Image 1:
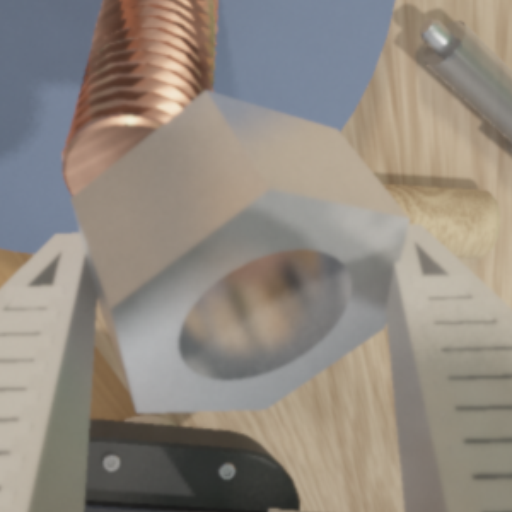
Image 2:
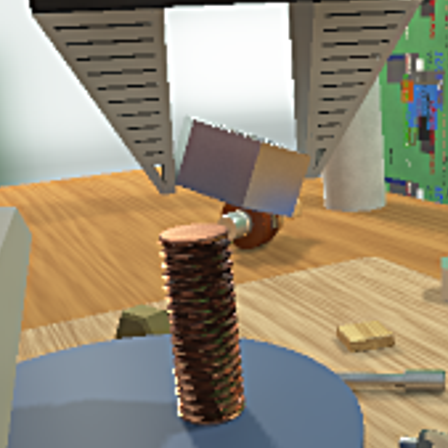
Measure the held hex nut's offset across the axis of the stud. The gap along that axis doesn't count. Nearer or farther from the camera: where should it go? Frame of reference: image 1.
farther

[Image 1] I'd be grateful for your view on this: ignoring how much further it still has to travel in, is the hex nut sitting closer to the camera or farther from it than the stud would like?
closer

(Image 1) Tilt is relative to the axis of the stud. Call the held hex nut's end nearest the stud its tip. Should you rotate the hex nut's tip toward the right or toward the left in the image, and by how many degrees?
Toward the right, 21°

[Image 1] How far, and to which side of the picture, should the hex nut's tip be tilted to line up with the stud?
21° to the right

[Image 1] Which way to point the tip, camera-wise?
Toward the camera.

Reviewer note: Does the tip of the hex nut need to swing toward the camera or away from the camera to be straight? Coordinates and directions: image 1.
The tip needs to swing 4° toward the camera.

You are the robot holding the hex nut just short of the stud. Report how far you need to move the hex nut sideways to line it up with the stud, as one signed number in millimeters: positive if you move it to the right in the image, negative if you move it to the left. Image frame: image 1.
-10.2 mm
